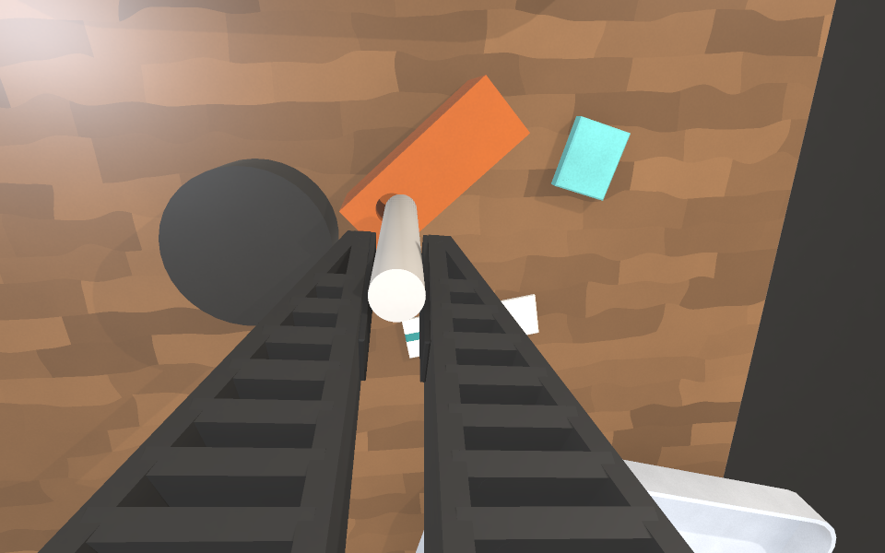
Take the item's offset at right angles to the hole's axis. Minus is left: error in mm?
2.8 mm

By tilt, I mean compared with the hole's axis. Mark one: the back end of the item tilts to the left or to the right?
left

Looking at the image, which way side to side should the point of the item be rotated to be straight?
Left

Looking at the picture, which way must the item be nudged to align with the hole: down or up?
Down
